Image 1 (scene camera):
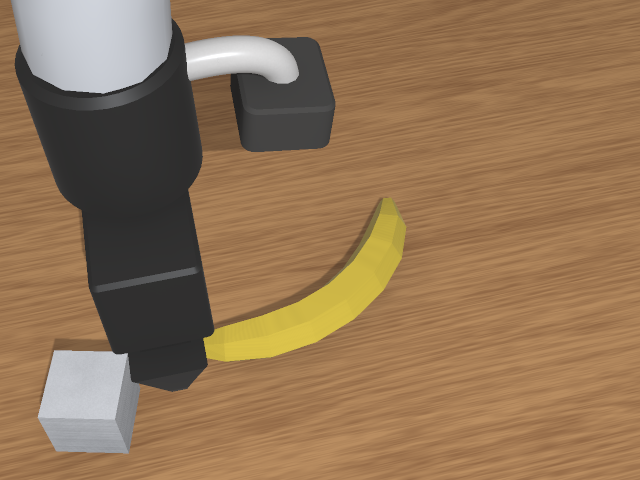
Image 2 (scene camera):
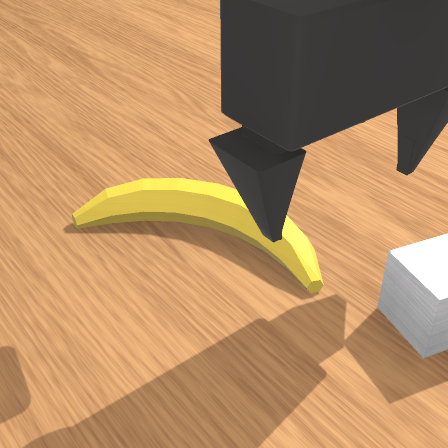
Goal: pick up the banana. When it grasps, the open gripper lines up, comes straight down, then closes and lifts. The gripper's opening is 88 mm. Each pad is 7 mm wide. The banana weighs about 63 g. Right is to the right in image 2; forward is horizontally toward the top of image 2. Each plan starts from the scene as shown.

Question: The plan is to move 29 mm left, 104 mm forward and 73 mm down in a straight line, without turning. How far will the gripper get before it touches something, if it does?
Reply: About 86 mm

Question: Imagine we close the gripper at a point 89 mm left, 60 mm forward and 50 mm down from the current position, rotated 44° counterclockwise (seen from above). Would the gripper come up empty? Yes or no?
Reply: No

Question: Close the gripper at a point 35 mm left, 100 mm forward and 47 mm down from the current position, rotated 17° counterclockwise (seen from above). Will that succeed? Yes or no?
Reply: No
